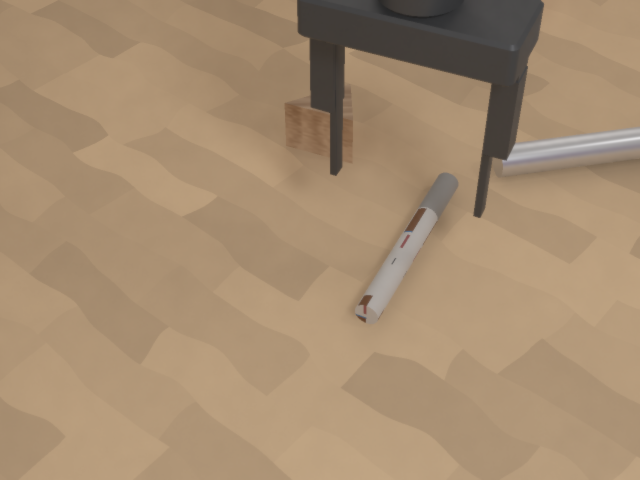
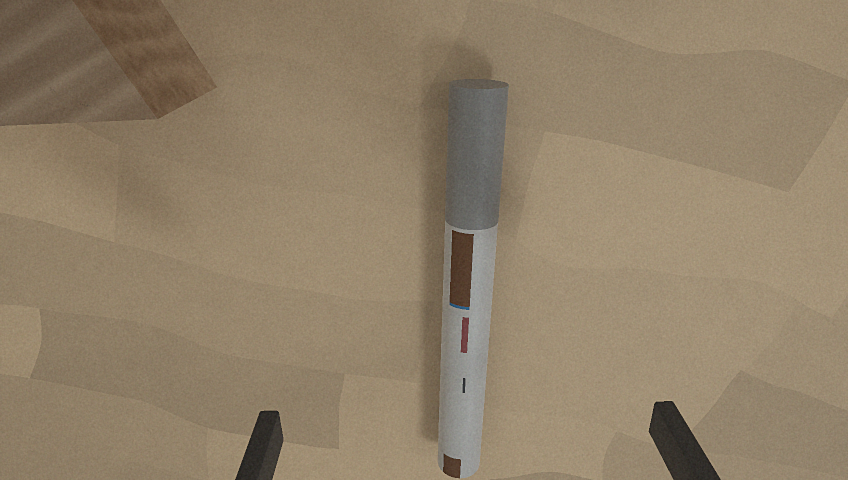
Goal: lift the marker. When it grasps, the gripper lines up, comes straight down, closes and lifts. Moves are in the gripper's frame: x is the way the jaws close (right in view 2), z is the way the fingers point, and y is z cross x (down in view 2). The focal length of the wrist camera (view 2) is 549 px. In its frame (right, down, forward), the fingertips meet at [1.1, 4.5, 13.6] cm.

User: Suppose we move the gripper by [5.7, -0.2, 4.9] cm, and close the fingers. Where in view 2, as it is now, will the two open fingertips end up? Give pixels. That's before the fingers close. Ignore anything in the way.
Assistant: [489, 307] and [769, 301]

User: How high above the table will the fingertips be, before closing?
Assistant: 0.8 cm

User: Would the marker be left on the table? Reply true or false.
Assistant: true
